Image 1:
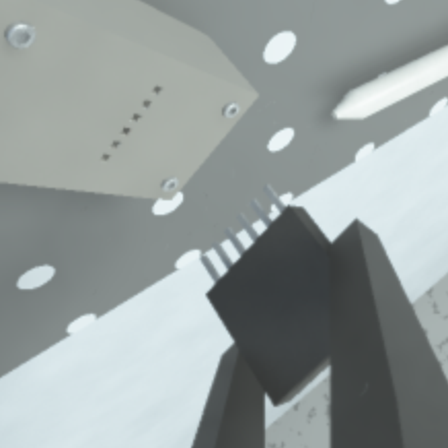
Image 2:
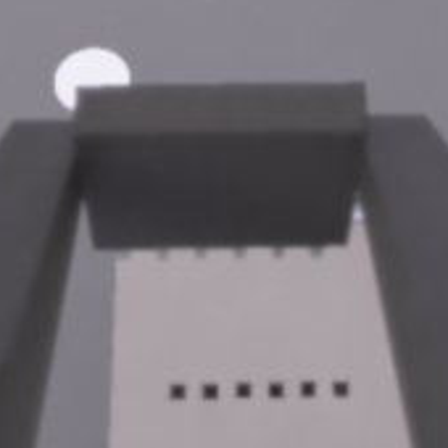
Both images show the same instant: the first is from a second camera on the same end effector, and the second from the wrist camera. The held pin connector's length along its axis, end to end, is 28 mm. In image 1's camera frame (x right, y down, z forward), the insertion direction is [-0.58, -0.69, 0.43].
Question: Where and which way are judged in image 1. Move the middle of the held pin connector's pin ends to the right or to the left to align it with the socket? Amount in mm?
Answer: 5.1 mm left

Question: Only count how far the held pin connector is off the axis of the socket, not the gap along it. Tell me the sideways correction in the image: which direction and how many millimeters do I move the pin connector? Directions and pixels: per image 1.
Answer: Left, 5.1 mm

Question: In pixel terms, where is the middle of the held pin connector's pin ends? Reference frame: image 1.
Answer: (233, 222)

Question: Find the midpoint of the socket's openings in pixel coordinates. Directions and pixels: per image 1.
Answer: (130, 125)

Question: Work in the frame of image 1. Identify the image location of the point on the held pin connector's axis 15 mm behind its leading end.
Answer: (281, 291)

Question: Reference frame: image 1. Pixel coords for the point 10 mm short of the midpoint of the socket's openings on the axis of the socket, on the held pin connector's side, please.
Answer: (155, 161)

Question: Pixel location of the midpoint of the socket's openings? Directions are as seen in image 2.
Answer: (260, 389)

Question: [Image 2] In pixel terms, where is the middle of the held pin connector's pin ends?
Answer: (220, 253)

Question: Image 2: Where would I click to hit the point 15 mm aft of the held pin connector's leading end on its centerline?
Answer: (220, 182)

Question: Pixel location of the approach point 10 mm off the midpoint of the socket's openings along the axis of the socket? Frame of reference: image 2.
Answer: (262, 357)

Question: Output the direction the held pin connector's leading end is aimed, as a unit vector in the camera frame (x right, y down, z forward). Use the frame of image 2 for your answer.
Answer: [-0.03, 0.58, 0.81]

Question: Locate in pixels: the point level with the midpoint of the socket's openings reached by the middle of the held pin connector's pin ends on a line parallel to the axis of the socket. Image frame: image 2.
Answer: (221, 362)

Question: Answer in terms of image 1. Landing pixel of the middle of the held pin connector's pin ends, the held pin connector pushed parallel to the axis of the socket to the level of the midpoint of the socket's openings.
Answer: (154, 112)
